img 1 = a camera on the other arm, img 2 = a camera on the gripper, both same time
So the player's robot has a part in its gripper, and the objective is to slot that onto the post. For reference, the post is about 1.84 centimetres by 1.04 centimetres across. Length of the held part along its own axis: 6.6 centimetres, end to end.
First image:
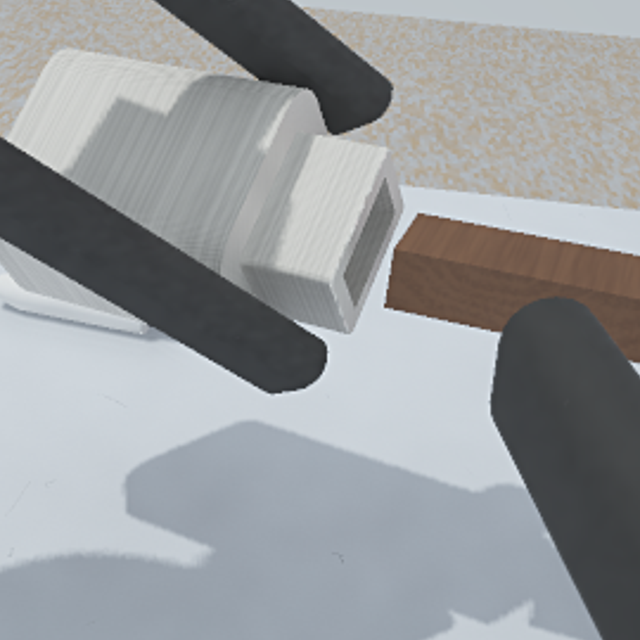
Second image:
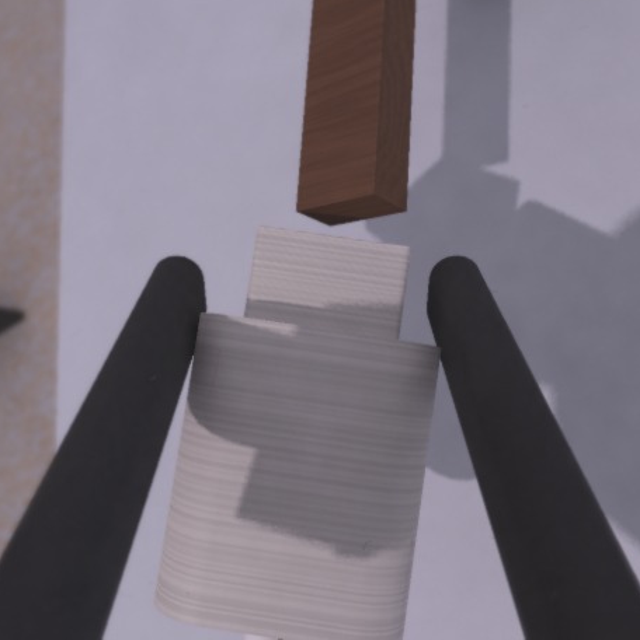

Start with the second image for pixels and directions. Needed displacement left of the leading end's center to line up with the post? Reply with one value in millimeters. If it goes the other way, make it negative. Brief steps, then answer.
Leading end at [334, 245], post at [350, 211]
Gap along the axis ≈ 6.2 mm
Pushed straight on, it lands at [336, 213]
Its miss has a component of 13.9 px left
Scale that way ≈ 5.27 px/mm
Offset = 13.9 / 5.27 = 2.6 mm
Final answer: -2.6

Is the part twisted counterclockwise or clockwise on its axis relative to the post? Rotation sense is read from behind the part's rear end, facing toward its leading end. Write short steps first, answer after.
Across its leading end, its midline runs from [262, 234] to [405, 255]
Matched to the post, that would run from [282, 245] to [393, 244]
So it's rolled about 40° clockwise
Final answer: Clockwise

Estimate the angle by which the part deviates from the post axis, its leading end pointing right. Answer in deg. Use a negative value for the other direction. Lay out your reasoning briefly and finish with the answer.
Leading end at [334, 245]
50 mm back along its center line: [294, 511]
If it were straight, that would be at [315, 519]
The difference has a component of 22.2 px left
At about 5.59 px/mm, that's 22.2 / 5.59 = 4.0 mm
Its rear end leans asin(4.0 / 50) = 5° that way, so its leading end points right
Final answer: 5

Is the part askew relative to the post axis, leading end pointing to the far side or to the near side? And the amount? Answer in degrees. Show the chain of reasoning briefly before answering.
If it were straight, the part would be seen about 74° from end-on
It's seen about 80° from end-on
Its rear end leans 80 - 74 = 6° to the far side, so its leading end points to the near side
Final answer: 6 deg to the near side

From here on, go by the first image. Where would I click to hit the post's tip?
[401, 259]

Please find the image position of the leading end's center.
[370, 243]

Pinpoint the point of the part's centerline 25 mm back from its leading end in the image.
[238, 214]

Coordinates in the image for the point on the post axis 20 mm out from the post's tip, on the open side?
[287, 235]

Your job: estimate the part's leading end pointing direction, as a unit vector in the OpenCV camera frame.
[0.86, 0.26, -0.44]

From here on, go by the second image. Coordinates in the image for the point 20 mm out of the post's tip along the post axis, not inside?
[343, 315]

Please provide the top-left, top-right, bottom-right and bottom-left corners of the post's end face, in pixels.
[295, 211], [373, 194], [406, 211], [330, 226]

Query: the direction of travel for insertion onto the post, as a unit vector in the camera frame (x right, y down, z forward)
[0.07, -0.98, 0.19]

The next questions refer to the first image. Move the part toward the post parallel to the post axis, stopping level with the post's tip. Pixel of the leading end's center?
[405, 250]
